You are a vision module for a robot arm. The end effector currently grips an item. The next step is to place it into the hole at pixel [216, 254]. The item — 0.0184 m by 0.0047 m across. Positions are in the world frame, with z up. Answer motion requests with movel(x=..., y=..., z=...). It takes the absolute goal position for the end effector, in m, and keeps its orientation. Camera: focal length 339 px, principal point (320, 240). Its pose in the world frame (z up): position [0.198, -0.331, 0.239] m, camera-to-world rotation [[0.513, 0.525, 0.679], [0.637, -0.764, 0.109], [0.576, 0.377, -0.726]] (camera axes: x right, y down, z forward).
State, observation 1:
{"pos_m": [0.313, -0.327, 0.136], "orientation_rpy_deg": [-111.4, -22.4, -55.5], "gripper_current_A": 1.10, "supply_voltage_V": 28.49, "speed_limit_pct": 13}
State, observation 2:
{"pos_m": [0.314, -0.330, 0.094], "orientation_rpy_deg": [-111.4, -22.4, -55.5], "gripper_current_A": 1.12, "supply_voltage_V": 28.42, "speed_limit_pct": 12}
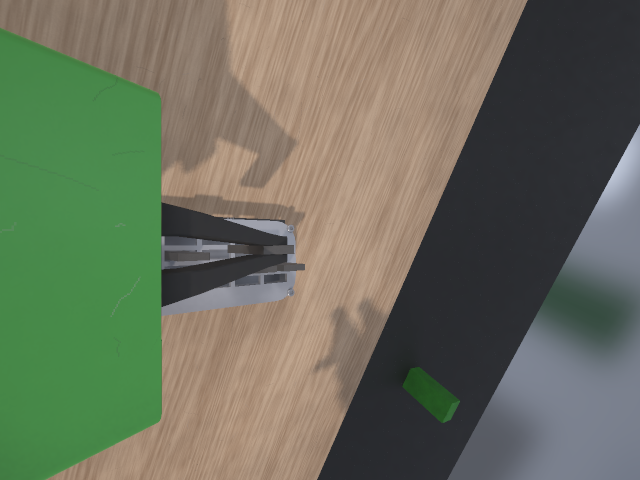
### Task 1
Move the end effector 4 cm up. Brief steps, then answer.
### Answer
Now at [0.314, -0.330, 0.094]
Move by [0.000, 0.000, 0.040]
x: 0.314 + 0.000 = 0.314
y: -0.330 + 0.000 = -0.330
z: 0.094 + 0.040 = 0.134
Answer: movel(x=0.314, y=-0.330, z=0.134)

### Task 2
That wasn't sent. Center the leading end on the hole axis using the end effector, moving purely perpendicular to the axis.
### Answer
movel(x=0.315, y=-0.334, z=0.096)

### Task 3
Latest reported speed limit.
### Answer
12%

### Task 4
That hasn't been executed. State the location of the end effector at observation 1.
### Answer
[0.313, -0.327, 0.136]
